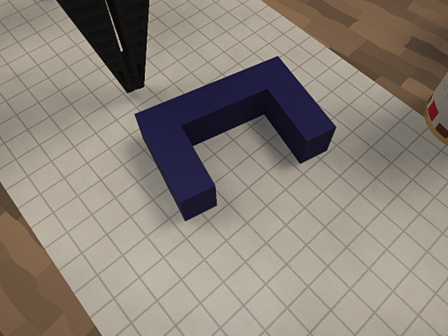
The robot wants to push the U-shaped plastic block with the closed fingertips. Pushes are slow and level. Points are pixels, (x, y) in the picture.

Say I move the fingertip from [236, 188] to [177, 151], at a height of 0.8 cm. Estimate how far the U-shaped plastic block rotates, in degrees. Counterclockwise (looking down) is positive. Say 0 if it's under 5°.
-25
